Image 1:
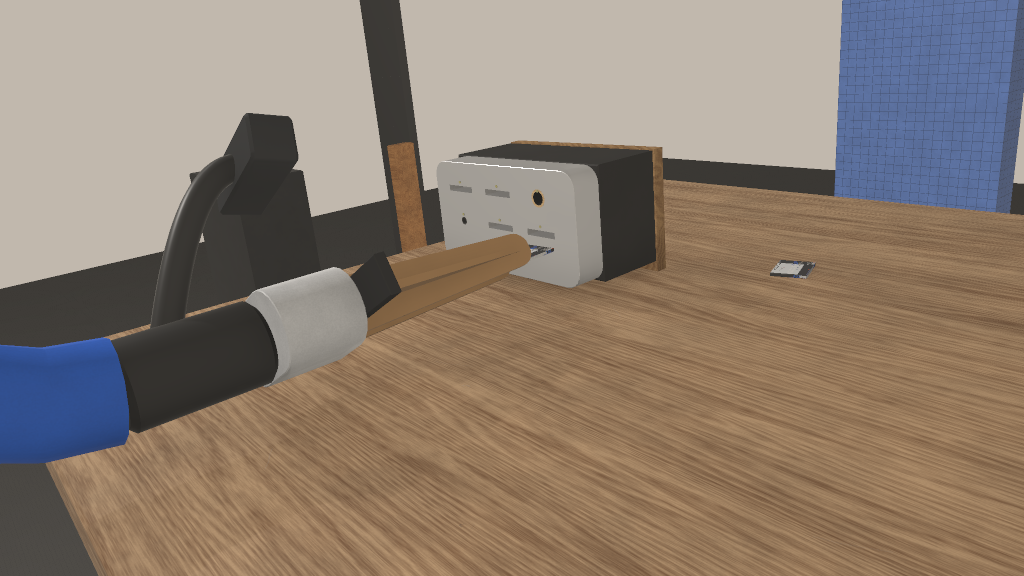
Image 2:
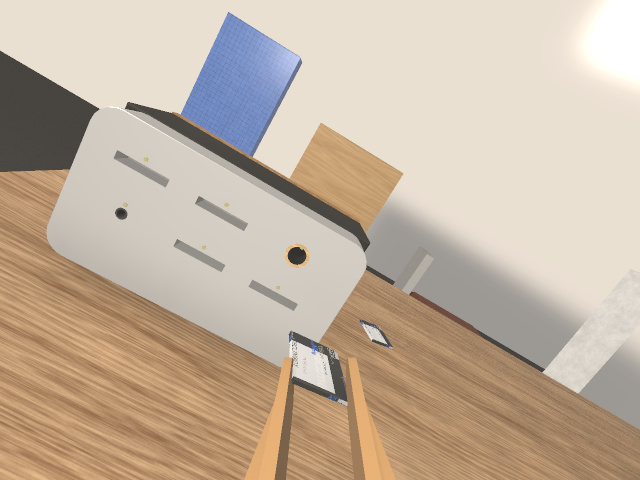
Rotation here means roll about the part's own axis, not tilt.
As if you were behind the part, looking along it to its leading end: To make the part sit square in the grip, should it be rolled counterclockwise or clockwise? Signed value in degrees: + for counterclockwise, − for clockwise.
31

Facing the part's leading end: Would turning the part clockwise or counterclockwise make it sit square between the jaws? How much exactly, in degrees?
31° clockwise

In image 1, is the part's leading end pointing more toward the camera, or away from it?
Away

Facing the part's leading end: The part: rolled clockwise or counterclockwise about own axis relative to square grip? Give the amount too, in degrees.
31° counterclockwise
